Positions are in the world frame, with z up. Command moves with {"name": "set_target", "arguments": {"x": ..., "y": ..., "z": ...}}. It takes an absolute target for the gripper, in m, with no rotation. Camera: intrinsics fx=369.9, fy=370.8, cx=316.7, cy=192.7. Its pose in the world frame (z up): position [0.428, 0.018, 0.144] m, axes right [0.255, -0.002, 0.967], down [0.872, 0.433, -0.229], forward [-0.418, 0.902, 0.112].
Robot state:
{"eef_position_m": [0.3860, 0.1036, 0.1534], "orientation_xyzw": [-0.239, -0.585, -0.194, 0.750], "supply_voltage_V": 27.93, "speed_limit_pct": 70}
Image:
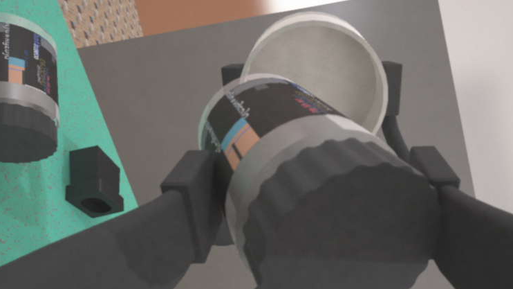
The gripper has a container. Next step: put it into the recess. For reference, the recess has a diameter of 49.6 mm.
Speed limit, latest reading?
70%
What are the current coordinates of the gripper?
[0.3860, 0.1036, 0.1534]
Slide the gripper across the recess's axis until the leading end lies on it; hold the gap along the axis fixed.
{"name": "set_target", "arguments": {"x": 0.3862, "y": 0.0978, "z": 0.1724}}
